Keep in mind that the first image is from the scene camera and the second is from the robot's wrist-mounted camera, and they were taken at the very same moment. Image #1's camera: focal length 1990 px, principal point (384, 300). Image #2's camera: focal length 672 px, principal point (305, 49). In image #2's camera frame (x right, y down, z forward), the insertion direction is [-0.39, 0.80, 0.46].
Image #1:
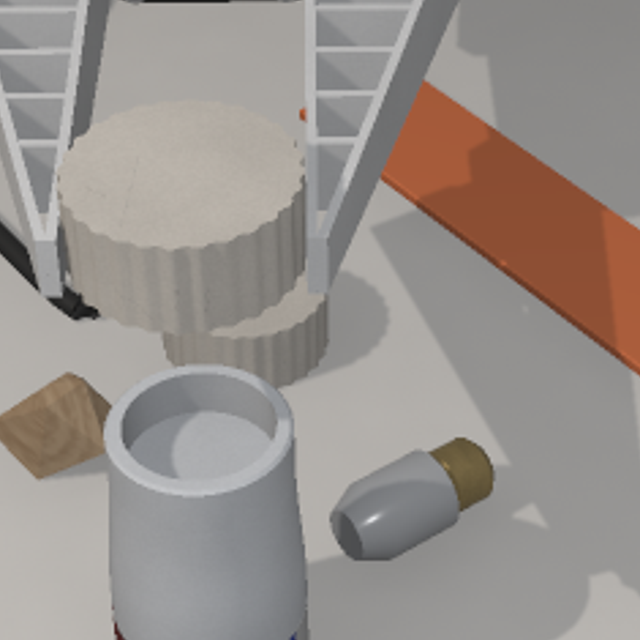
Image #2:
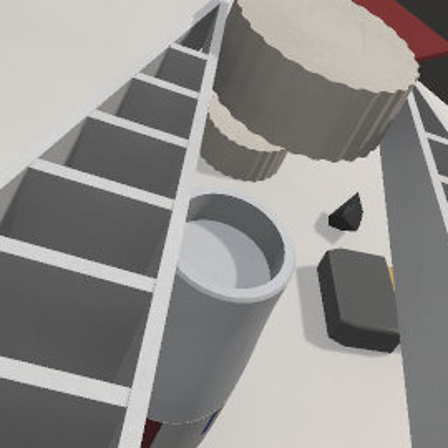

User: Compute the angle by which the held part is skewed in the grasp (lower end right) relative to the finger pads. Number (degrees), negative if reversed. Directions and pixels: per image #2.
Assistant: -1

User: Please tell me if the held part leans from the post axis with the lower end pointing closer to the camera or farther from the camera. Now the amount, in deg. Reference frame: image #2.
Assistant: closer, 1°

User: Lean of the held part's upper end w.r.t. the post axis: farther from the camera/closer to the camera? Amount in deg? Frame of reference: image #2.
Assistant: farther, 1°

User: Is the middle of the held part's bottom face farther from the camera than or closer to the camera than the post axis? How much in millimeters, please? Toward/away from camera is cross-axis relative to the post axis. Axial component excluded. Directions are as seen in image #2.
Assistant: farther, 3 mm

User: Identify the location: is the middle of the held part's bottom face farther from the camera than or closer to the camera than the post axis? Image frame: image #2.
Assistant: farther
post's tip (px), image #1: (199, 425)
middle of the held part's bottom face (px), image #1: (187, 254)
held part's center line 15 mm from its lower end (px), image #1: (182, 188)
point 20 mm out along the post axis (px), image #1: (194, 347)
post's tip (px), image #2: (229, 238)
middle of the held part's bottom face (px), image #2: (296, 96)
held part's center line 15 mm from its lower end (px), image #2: (323, 43)
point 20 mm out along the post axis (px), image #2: (257, 183)
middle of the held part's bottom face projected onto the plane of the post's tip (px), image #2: (230, 228)
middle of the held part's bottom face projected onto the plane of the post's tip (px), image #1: (199, 436)
